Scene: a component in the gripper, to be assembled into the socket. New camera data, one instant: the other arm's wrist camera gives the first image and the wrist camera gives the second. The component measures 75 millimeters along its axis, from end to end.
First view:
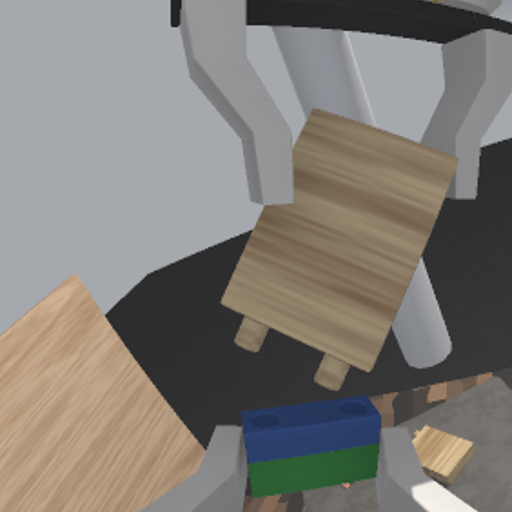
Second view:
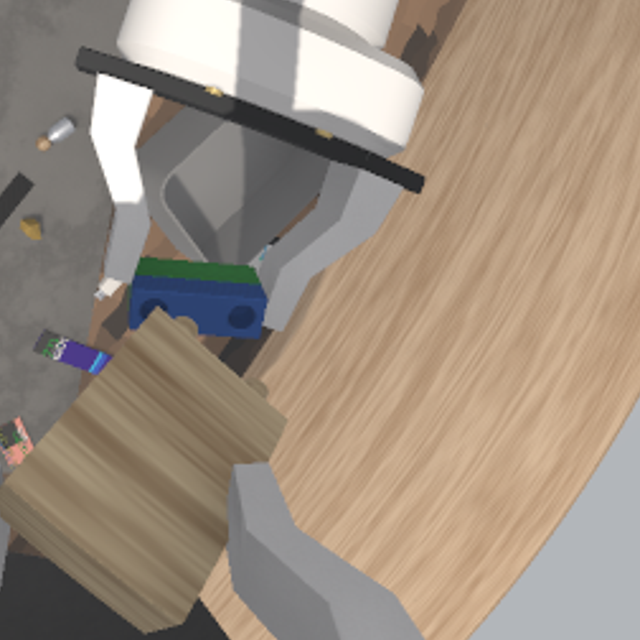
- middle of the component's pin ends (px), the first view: (284, 366)
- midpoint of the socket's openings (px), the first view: (309, 413)
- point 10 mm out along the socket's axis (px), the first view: (308, 383)
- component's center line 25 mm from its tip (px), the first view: (319, 288)
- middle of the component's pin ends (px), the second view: (221, 357)
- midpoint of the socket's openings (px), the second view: (198, 315)
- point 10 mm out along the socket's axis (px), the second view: (202, 332)
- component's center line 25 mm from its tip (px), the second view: (183, 414)
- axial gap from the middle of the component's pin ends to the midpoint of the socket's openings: 0.0138 m
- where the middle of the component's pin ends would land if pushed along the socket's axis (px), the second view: (215, 332)
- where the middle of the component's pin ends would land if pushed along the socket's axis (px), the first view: (287, 407)

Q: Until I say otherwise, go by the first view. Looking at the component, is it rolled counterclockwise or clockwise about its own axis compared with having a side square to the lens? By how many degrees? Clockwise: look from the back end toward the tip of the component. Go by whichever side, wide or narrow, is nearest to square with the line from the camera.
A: 11 degrees clockwise

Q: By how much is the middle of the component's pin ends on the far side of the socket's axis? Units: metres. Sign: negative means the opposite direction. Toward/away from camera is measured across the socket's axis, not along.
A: 0.0043

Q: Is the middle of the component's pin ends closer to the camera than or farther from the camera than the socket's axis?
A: farther

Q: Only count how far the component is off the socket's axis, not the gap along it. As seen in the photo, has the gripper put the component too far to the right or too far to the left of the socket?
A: It has put it too far to the left.

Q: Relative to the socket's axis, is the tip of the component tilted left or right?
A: left

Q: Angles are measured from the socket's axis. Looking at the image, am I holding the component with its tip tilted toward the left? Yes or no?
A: Yes

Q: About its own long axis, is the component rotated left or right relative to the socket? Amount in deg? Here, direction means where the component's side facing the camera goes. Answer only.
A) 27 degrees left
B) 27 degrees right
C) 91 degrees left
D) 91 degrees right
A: A

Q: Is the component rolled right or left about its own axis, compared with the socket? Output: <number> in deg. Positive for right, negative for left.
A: -27

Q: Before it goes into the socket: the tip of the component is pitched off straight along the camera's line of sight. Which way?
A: Toward the lens

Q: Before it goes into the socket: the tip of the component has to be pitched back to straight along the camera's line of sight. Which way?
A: Away from the lens

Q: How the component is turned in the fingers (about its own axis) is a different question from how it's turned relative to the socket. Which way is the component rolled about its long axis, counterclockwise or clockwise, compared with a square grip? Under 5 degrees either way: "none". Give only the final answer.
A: clockwise
